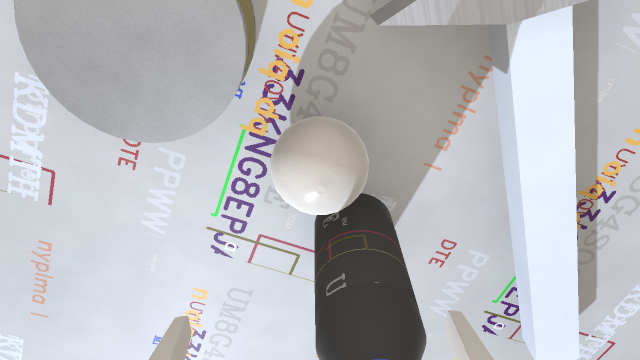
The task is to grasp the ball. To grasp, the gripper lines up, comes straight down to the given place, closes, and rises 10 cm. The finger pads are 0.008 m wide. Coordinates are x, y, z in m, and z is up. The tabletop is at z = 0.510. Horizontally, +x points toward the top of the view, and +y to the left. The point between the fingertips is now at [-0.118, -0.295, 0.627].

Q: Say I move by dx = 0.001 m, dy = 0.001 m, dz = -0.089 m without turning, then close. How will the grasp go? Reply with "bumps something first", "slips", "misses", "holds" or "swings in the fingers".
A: holds

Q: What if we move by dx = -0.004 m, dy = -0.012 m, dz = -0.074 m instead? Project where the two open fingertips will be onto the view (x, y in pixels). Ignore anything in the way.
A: [261, 200] and [426, 197]

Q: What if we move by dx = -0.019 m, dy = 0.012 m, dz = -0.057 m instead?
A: [201, 253] and [374, 250]

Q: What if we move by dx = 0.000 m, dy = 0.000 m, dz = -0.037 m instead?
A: [215, 244] and [418, 240]
